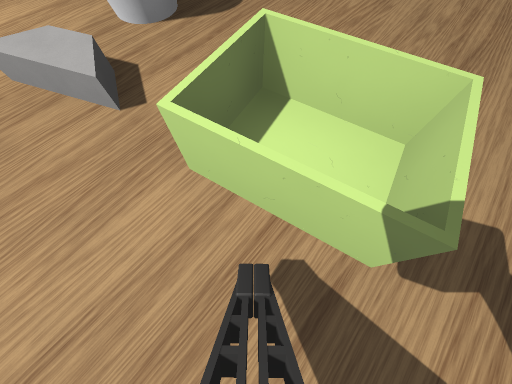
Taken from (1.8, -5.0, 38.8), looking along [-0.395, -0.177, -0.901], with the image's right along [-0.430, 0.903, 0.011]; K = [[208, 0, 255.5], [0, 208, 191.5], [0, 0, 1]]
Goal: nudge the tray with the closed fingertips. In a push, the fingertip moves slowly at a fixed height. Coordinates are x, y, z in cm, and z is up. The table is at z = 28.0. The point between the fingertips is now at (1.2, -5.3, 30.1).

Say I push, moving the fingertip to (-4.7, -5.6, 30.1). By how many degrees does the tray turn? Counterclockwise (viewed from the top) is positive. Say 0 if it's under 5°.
0
